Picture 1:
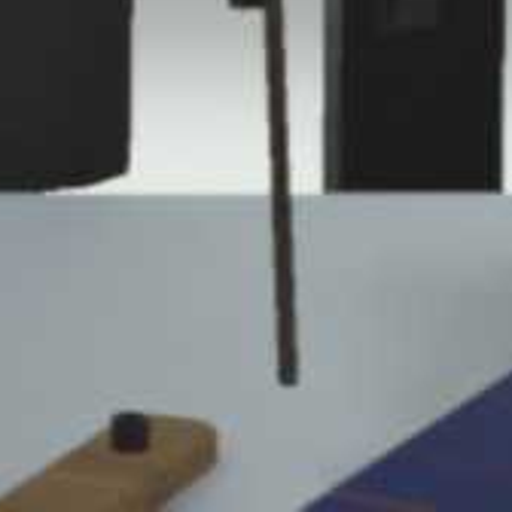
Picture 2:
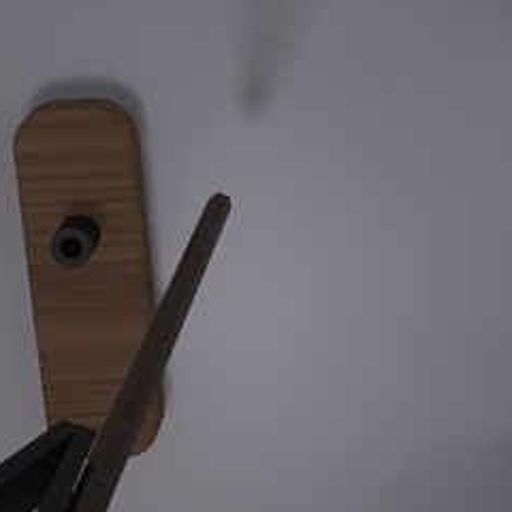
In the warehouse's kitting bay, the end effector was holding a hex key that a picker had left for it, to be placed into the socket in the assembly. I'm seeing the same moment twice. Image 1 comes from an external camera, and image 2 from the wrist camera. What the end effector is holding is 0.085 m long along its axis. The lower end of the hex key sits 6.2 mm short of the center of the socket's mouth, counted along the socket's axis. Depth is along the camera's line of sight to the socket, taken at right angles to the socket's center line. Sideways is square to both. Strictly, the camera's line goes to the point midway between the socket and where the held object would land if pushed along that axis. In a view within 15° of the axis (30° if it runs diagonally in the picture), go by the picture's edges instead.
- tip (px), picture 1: (288, 384)
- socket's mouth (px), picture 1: (130, 417)
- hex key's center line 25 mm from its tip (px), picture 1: (282, 238)
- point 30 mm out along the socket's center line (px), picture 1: (131, 242)
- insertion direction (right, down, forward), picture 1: [-0.01, 1.00, 0.03]
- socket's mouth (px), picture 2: (71, 248)
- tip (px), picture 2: (220, 202)
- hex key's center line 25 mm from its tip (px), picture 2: (186, 281)
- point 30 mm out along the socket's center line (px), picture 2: (10, 340)
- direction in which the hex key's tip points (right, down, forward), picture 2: [0.03, -0.29, 0.96]
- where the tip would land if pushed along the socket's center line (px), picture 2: (226, 187)
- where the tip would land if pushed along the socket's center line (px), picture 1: (288, 420)
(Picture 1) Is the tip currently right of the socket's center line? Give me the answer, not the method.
yes
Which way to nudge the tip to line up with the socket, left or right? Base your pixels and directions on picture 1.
left
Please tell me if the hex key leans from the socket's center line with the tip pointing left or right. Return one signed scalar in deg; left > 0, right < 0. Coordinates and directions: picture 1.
-3
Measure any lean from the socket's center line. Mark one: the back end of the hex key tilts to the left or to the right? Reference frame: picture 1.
left
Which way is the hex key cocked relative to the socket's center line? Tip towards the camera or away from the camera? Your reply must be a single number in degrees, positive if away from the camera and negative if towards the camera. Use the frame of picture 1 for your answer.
1
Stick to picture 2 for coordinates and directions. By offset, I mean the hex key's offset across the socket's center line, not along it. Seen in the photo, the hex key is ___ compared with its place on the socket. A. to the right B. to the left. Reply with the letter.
A
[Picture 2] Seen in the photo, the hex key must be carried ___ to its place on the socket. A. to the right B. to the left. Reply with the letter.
B
